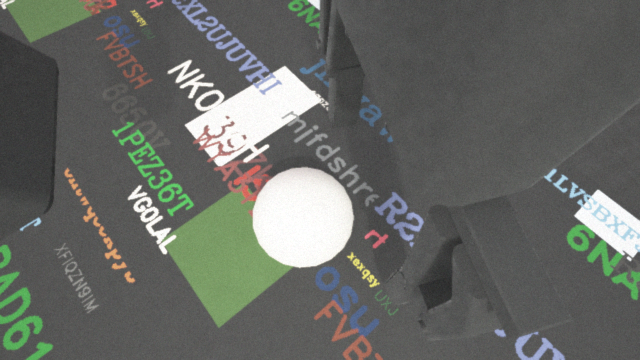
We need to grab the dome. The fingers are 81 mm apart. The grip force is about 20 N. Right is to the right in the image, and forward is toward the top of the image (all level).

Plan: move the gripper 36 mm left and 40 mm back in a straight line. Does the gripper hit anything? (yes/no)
yes
